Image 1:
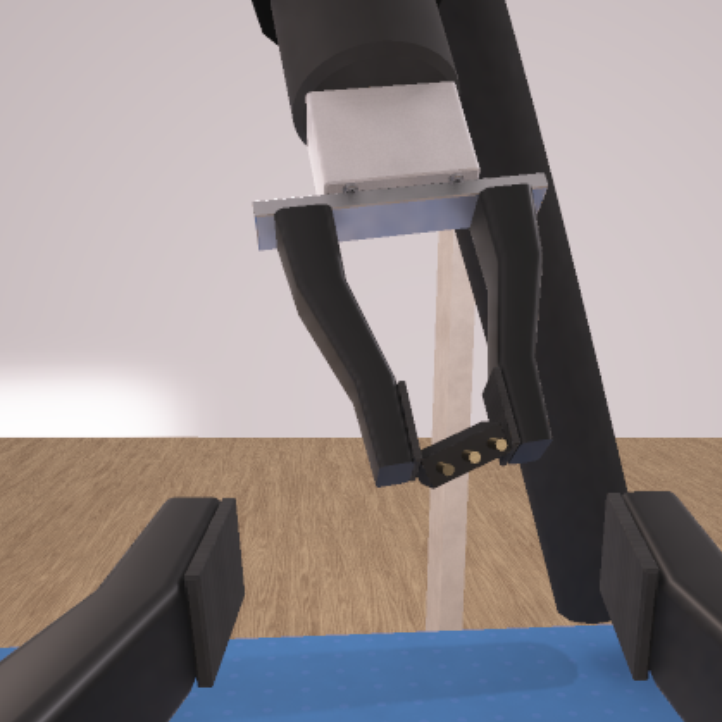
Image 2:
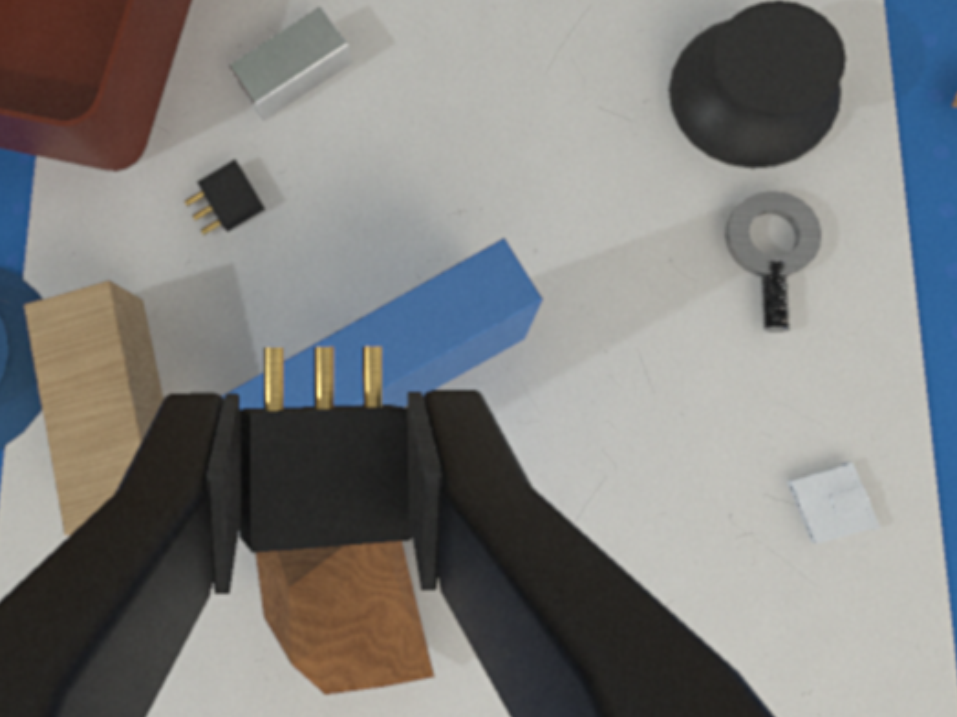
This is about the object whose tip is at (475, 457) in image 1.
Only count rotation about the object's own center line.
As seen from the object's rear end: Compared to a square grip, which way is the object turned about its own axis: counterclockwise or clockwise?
clockwise
